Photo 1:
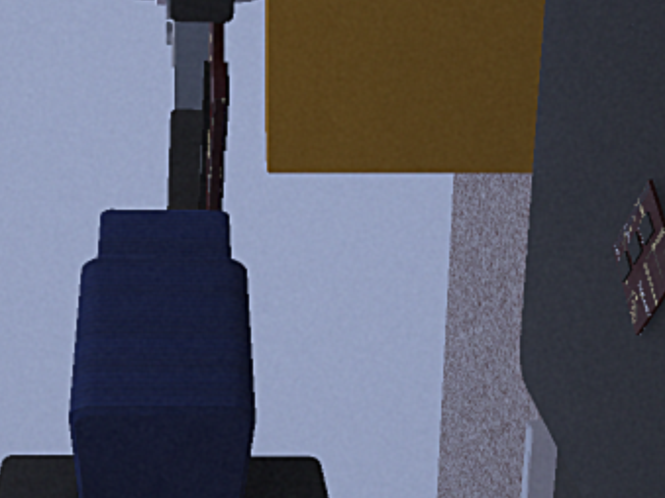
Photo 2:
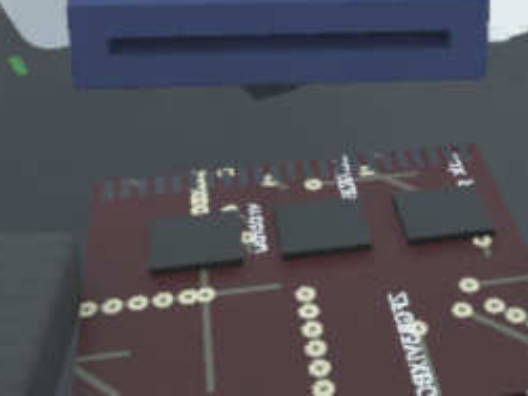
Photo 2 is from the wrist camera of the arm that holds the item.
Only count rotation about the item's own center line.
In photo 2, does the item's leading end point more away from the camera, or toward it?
Away
